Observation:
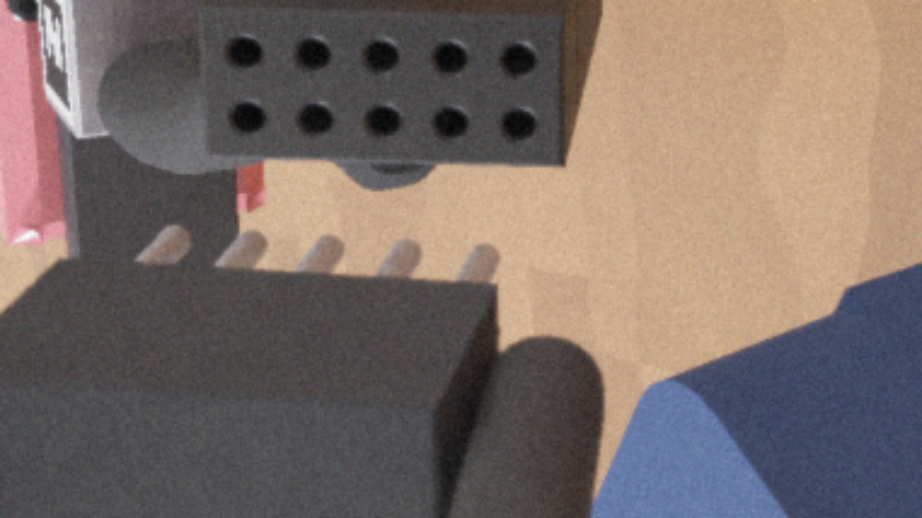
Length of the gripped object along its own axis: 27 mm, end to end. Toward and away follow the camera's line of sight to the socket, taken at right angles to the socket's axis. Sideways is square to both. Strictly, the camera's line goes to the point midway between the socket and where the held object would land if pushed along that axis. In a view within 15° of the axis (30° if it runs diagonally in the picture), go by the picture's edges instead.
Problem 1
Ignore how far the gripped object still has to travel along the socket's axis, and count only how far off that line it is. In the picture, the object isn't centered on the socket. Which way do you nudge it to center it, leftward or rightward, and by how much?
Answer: Leftward, 3 mm
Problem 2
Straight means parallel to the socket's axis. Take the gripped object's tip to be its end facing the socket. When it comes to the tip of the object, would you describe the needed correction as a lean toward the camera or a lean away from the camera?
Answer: Away
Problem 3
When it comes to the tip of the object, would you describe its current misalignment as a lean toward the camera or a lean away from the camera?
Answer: Toward
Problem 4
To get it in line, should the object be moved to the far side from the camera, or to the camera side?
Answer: To the camera side, 6 mm.
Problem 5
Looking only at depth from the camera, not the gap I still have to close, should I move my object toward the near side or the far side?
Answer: Toward the near side.
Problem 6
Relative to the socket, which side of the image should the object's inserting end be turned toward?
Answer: Left
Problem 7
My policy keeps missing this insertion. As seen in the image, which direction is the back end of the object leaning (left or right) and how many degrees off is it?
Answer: Left, 4 degrees
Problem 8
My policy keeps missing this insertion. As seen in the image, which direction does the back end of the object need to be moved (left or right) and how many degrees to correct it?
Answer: Right, 4 degrees
